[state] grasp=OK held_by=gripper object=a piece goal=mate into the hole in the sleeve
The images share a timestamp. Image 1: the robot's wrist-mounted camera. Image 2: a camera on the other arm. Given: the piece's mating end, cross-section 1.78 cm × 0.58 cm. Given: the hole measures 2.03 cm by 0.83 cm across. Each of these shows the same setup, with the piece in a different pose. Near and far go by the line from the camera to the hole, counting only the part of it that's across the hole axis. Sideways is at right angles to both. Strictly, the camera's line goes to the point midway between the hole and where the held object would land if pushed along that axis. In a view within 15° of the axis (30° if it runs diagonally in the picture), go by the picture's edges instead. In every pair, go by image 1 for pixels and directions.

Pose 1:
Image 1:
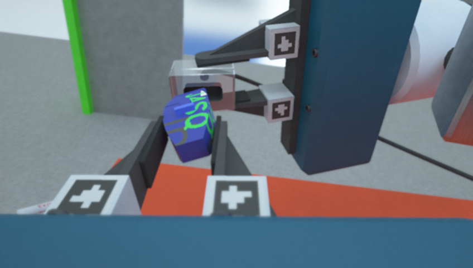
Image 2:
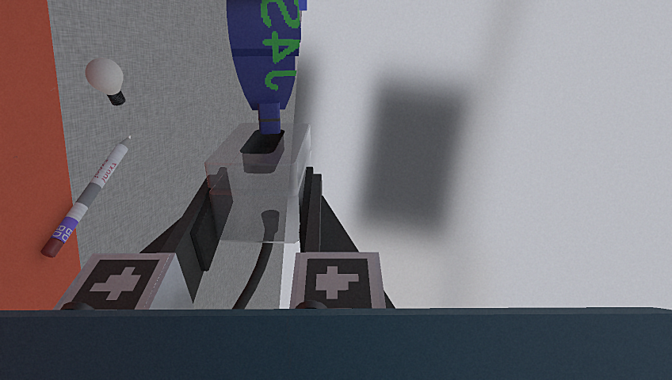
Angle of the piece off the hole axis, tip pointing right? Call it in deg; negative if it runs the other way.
-4.5
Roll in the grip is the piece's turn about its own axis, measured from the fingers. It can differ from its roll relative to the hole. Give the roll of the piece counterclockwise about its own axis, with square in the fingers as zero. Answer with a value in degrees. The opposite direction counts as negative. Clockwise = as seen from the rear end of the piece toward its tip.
13.1
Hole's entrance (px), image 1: (203, 94)
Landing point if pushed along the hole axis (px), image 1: (191, 93)
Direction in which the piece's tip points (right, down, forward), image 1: [-0.16, -0.53, 0.83]
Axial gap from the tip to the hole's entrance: 3.3 mm

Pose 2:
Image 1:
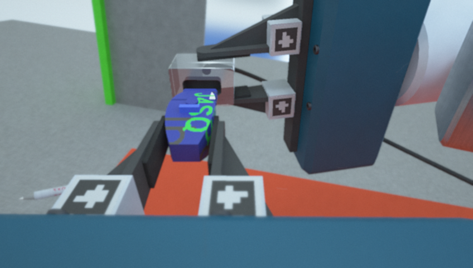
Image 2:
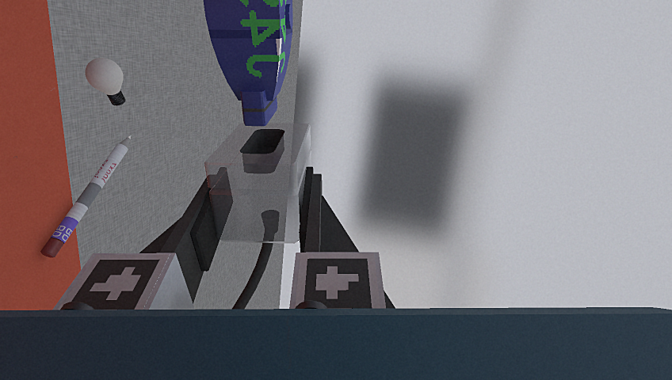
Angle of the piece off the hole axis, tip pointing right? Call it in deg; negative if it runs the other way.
0.0
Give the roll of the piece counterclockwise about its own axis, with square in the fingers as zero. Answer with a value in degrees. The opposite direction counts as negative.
0.0
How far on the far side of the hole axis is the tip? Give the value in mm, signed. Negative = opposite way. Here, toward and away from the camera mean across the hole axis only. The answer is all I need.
0.0
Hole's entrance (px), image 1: (202, 87)
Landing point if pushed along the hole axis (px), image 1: (202, 87)
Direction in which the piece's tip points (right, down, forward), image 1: [0.01, -0.58, 0.81]
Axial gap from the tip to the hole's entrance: 6.7 mm

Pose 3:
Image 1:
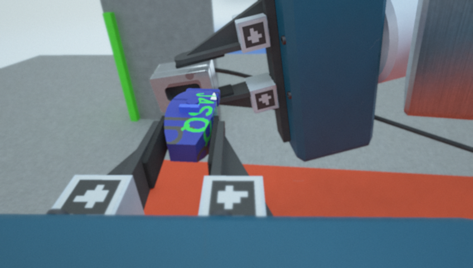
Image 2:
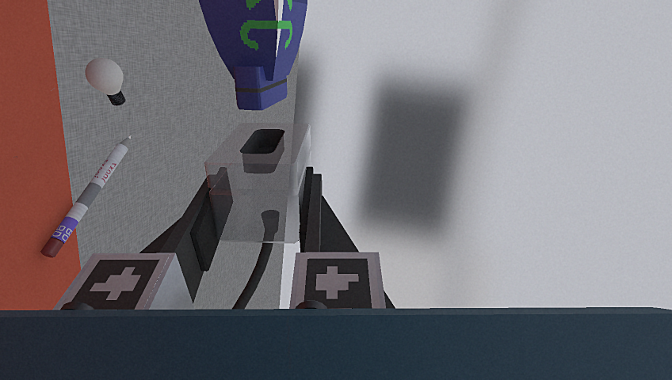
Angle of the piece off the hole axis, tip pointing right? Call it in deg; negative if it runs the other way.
2.8
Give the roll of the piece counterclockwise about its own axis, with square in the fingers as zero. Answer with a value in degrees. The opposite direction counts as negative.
0.0
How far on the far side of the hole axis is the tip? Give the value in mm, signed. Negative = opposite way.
-11.3
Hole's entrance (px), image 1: (183, 92)
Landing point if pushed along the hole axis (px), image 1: (206, 81)
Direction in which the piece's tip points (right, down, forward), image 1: [0.07, -0.58, 0.81]
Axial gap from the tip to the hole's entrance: 14.3 mm

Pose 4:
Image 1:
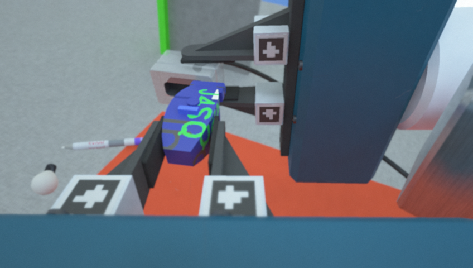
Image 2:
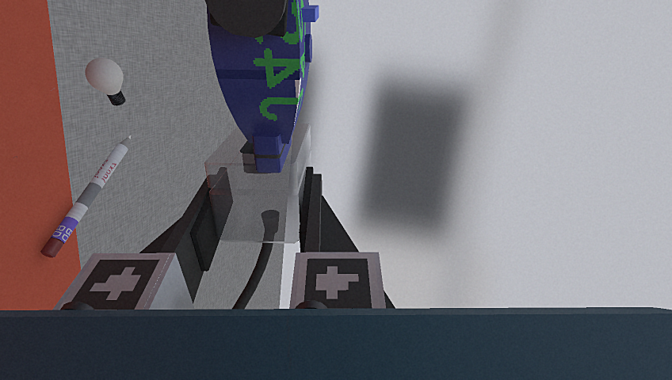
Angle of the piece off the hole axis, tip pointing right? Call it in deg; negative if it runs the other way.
-2.8
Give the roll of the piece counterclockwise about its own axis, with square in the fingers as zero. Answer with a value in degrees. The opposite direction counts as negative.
0.9
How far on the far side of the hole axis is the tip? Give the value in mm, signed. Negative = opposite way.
-13.8
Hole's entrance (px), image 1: (182, 90)
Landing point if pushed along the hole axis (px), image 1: (209, 84)
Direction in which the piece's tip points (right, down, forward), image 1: [0.17, -0.69, 0.71]
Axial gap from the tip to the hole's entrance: 1.5 mm

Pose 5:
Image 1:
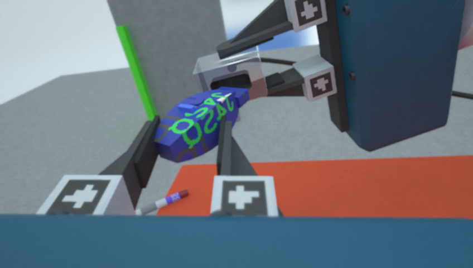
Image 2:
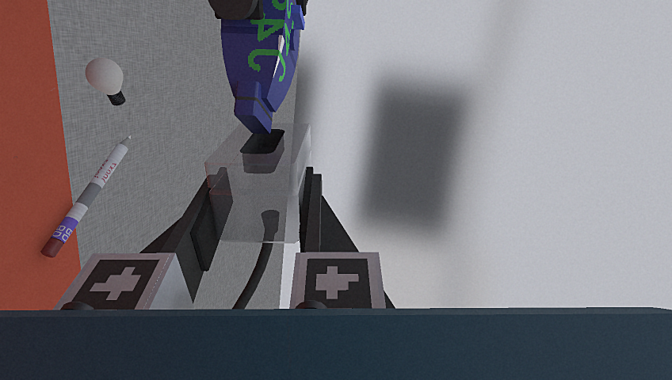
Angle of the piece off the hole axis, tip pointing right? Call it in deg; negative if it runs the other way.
33.0
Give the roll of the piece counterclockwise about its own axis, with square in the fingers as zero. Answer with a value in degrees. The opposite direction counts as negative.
15.7
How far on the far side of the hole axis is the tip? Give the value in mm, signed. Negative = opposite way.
1.4
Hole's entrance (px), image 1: (230, 85)
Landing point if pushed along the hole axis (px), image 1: (235, 88)
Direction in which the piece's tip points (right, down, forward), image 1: [0.56, -0.57, 0.60]
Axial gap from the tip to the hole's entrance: 4.9 mm
